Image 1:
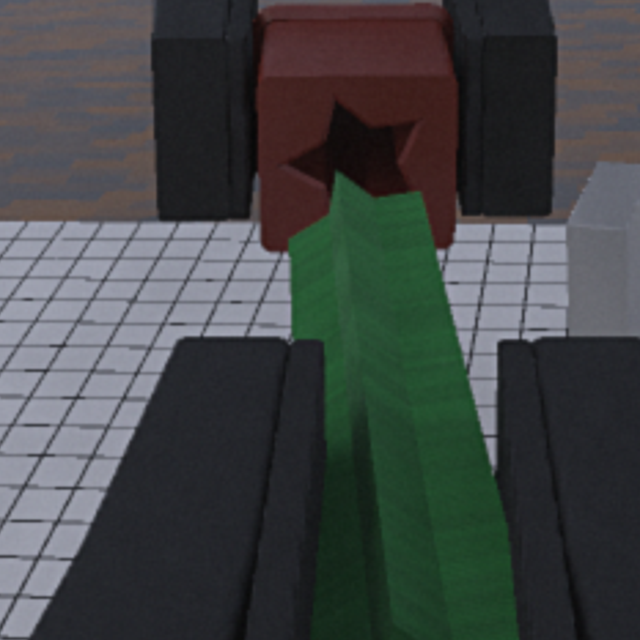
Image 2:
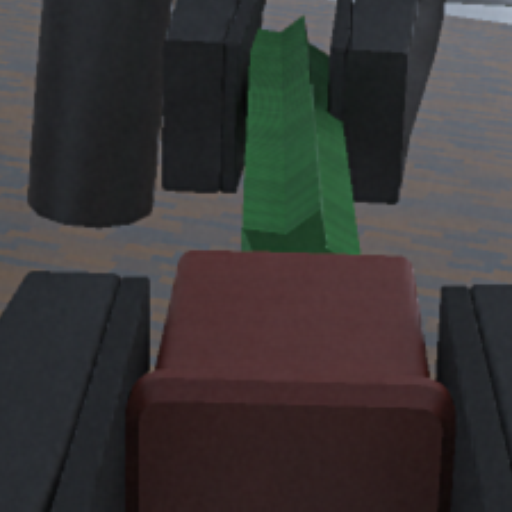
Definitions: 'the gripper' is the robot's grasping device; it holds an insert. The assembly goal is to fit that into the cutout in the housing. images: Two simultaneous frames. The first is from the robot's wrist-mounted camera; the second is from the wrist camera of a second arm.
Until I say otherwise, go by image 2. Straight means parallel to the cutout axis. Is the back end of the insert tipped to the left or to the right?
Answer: left
